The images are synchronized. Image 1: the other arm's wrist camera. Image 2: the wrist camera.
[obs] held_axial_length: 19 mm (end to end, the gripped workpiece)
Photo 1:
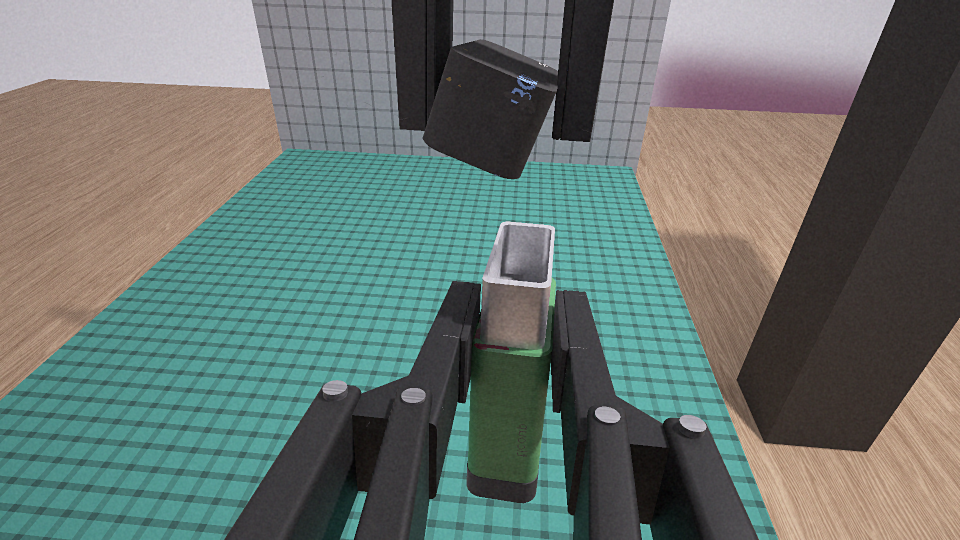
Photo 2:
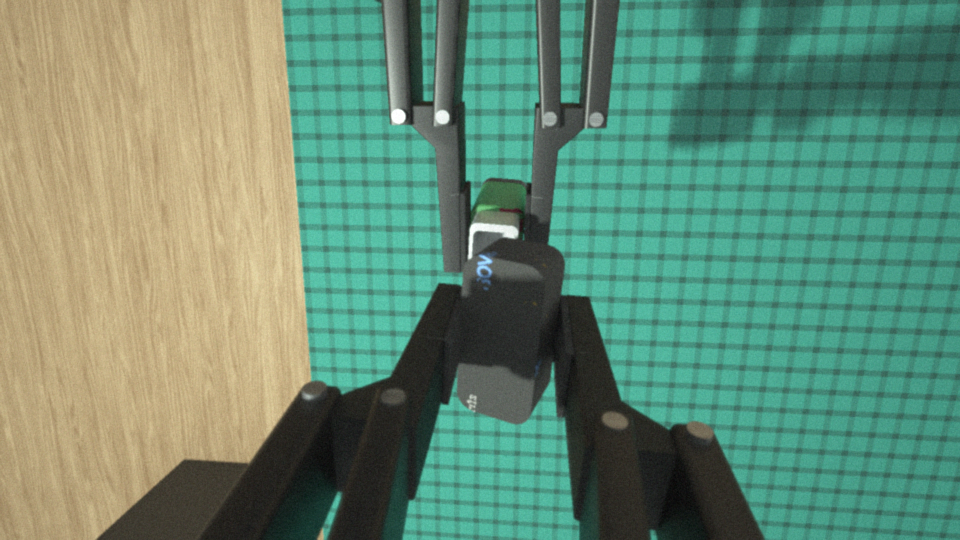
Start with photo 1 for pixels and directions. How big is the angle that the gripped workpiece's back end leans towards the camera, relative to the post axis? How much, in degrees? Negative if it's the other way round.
2.2
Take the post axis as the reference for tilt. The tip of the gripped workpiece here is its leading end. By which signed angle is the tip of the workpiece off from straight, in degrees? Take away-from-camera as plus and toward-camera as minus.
+2.2°
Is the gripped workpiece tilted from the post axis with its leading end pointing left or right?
Left
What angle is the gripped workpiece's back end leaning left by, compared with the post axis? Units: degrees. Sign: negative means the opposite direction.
-18.5
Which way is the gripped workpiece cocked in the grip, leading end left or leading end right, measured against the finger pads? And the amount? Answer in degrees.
18.6 deg left
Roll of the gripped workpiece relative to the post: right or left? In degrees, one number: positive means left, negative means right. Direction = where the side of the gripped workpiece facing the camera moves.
0.0
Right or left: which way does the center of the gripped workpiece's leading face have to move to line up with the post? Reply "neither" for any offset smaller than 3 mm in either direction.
Right
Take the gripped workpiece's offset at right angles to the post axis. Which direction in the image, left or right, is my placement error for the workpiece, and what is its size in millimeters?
Left, 11.7 mm
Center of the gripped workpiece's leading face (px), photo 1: (484, 139)
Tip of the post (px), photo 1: (522, 250)
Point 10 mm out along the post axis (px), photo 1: (525, 215)
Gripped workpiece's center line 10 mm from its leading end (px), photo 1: (498, 100)
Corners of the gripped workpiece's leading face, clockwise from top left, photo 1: (416, 142), (460, 106), (532, 136), (517, 185)
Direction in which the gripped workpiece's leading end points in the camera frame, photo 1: [-0.35, 0.81, 0.47]
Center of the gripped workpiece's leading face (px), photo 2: (521, 316)
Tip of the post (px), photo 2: (490, 280)
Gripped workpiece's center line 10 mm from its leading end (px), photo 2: (509, 329)
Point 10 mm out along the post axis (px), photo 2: (488, 291)
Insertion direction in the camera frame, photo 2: [0.10, -0.36, 0.93]
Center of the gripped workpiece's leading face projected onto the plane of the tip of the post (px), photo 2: (523, 279)
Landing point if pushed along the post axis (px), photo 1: (480, 248)
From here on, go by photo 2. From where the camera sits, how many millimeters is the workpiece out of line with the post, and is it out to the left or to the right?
11.5 mm, to the right
